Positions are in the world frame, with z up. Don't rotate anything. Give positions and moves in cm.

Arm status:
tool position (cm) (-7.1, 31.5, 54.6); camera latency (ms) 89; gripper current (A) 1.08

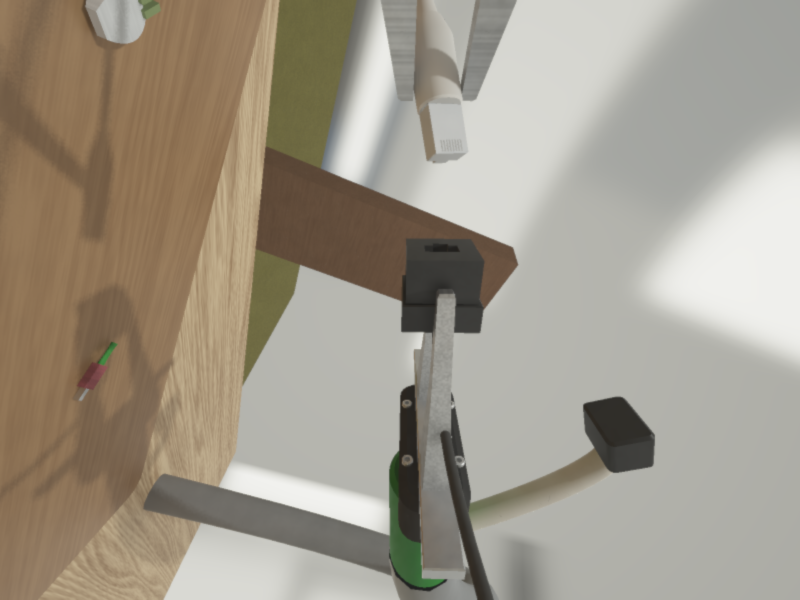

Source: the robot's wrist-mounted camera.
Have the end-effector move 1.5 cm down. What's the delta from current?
(0.0, 0.0, -1.5)
